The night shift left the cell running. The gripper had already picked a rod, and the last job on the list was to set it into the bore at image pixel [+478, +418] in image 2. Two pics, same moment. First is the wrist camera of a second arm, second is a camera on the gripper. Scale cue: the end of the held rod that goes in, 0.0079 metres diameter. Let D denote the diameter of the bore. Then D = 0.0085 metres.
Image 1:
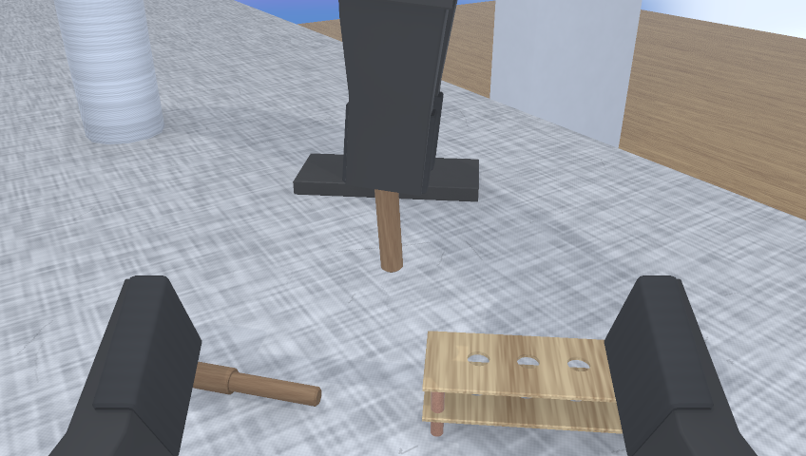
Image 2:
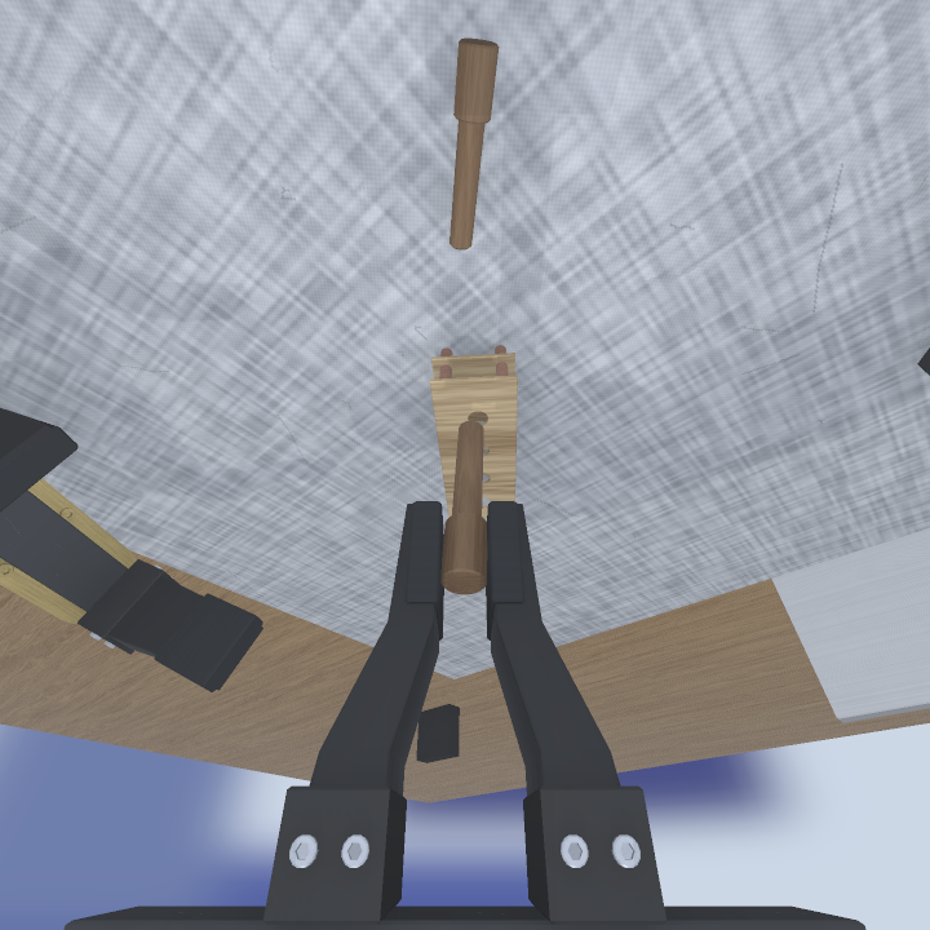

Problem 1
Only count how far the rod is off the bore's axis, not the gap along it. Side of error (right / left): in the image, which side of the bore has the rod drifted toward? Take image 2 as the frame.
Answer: Left
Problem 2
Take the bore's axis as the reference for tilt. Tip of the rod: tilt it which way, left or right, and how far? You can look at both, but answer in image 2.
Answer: 2° to the left
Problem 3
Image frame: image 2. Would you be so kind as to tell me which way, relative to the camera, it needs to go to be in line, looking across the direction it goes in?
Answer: Away from the camera
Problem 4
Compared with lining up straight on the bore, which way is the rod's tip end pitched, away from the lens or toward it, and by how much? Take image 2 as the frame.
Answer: Away from the lens, 2°
